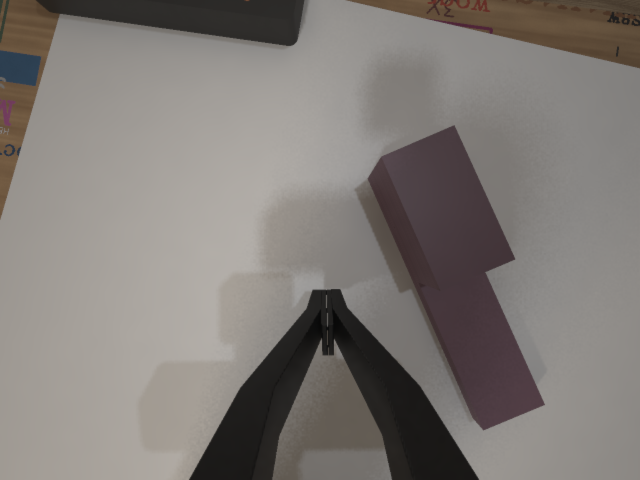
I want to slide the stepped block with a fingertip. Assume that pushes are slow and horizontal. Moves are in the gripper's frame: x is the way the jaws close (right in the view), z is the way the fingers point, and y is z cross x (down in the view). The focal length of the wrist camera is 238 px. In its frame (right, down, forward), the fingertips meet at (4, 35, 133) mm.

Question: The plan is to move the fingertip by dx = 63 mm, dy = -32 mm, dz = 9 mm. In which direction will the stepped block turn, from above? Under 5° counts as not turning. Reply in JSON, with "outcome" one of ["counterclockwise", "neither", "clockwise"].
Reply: {"outcome": "clockwise"}

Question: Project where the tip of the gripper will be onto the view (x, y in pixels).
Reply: (437, 238)

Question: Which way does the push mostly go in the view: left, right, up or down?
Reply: right

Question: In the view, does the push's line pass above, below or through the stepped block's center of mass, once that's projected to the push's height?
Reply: Above it

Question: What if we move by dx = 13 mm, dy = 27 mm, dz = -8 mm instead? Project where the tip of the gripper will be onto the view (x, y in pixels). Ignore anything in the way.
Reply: (352, 353)

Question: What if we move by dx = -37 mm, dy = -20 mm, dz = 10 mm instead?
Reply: (262, 264)

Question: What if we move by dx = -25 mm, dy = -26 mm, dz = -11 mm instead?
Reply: (274, 266)

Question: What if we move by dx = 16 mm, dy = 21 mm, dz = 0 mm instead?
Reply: (355, 334)
